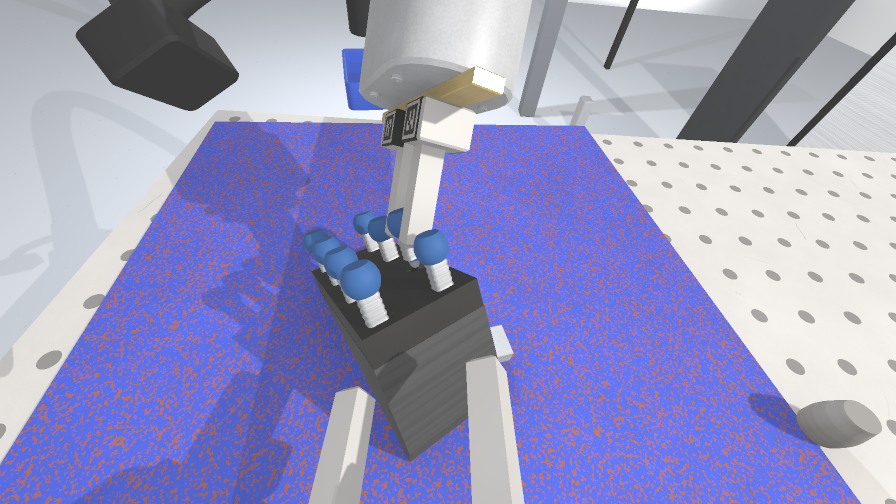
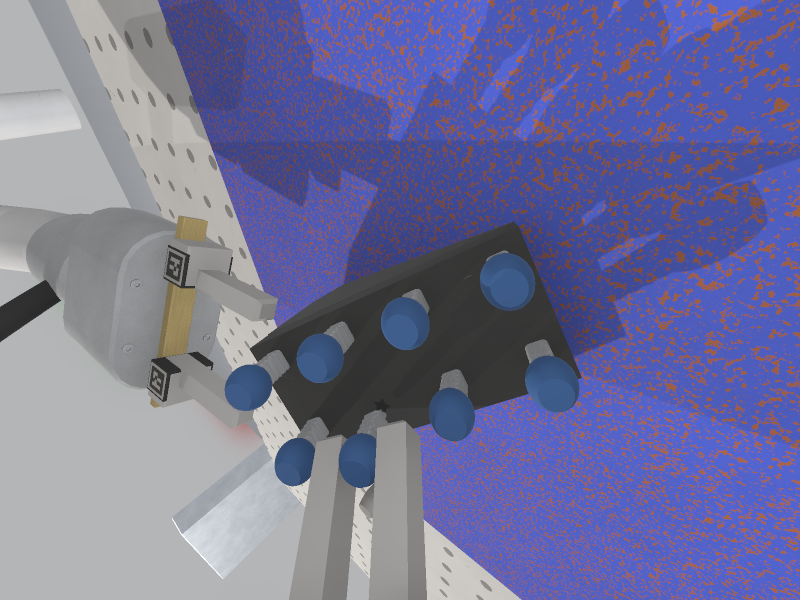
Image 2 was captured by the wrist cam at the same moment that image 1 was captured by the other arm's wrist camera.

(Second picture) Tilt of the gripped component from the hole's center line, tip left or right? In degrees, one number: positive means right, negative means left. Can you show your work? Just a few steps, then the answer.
Tip at (380,413)
30 mm back along its center line: (356,472)
If it were straight, that would be at (356,472)
The difference has a component of 0.0 px right
At about 3.3 px/mm, that's 0.0 / 3.3 = 0.0 mm
Its back end leans asin(0.0 / 30) = 0° that way
Answer: 0
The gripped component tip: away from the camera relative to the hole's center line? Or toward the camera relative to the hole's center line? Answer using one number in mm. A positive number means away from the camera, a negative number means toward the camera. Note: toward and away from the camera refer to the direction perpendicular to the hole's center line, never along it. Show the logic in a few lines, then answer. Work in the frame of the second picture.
The second picture: tip at (380,413), hole at (381,406)
The first picture: tip at (416,266), hole at (413,269)
Let g be the gap along the axis, d the offset away from the second picture's camera, and s the offset to the right in the second picture
s ≈ 0.7 mm
In the second picture it looks 2.5 mm out along the axis: 0.6 g + 0.8 d = 2.5
In the first picture it looks 1.2 mm out along the axis: 0.93 g - 0.17 d + 0.33 s = 1.2
Solving: g = 1.4 mm, d = 2.1 mm
Answer: 2.1
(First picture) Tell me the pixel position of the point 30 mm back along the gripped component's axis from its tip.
(399,212)
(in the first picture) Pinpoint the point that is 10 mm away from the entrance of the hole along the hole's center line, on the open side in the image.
(407,252)
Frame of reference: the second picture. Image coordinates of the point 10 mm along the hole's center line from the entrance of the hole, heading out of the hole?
(374,422)
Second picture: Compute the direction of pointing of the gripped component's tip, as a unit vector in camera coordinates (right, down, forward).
[0.20, -0.30, 0.93]
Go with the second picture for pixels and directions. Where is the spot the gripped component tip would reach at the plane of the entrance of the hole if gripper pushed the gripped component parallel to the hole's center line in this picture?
(381,410)
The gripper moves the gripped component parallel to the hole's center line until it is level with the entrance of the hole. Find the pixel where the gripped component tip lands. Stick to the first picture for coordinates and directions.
(417,268)
